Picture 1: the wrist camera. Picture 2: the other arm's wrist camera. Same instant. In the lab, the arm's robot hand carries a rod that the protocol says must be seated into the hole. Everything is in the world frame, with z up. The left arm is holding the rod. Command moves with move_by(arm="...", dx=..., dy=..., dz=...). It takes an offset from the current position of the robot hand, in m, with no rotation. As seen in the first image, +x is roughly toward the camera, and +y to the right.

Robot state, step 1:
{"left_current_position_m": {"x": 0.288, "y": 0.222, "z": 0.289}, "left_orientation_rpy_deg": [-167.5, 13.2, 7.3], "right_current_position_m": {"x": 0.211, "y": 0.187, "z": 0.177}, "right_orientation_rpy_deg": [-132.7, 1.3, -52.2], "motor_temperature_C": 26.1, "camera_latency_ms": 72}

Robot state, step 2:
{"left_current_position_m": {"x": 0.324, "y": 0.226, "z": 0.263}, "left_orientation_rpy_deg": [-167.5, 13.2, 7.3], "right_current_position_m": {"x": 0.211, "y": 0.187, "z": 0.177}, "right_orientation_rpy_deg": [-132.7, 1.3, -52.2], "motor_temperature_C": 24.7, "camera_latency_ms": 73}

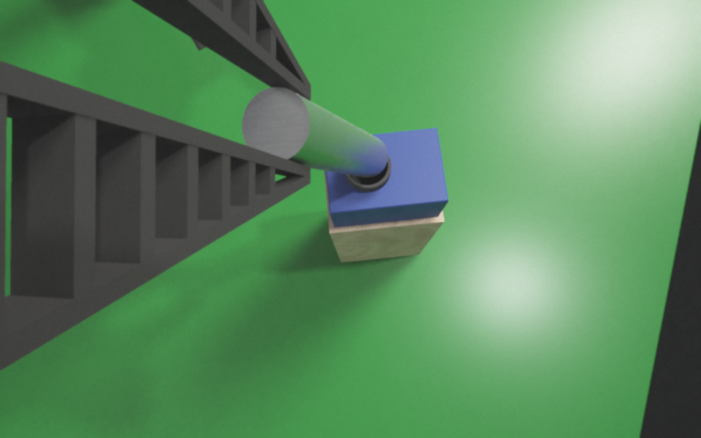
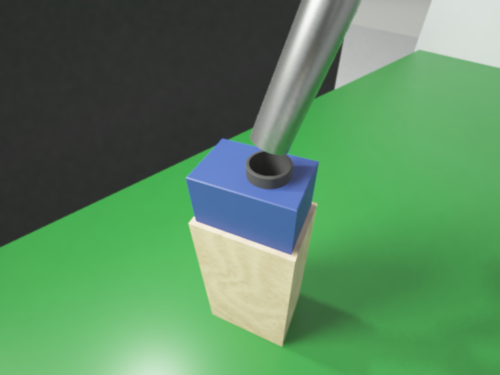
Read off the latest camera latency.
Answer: 73 ms

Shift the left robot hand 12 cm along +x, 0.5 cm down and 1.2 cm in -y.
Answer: move_by(arm="left", dx=0.120, dy=-0.012, dz=-0.005)

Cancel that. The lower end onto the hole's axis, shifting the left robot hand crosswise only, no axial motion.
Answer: move_by(arm="left", dx=0.000, dy=0.000, dz=0.000)
